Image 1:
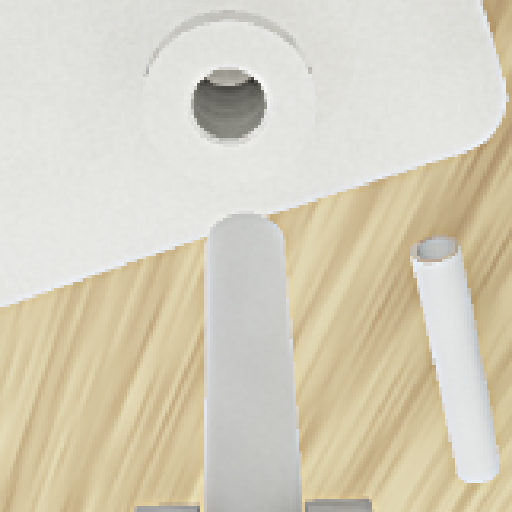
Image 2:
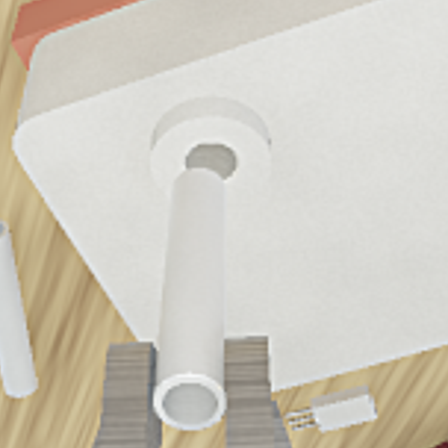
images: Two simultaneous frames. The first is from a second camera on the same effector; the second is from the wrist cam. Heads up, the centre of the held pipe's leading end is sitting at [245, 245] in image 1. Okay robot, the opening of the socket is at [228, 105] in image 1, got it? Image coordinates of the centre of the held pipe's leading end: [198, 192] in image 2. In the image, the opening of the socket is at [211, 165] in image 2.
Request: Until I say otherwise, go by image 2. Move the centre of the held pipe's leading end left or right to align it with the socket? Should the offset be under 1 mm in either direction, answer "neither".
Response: Right
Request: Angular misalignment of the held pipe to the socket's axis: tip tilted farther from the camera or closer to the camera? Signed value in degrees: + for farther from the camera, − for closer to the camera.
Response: 12.0
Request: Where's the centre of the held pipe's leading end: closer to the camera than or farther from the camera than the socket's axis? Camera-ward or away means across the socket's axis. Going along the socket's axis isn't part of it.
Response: Closer
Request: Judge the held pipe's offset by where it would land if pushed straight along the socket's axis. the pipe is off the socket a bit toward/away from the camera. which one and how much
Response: toward, 9.2 mm
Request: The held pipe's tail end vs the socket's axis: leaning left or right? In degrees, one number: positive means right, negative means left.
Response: -0.8
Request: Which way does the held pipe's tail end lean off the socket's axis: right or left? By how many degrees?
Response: 0.8° left
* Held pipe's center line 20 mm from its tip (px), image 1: [249, 380]
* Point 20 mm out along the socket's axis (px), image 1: [230, 168]
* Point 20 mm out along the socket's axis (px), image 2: [211, 252]
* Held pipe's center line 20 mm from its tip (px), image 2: [195, 269]
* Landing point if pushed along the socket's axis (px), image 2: [199, 118]
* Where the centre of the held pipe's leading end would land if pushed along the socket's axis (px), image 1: [242, 183]
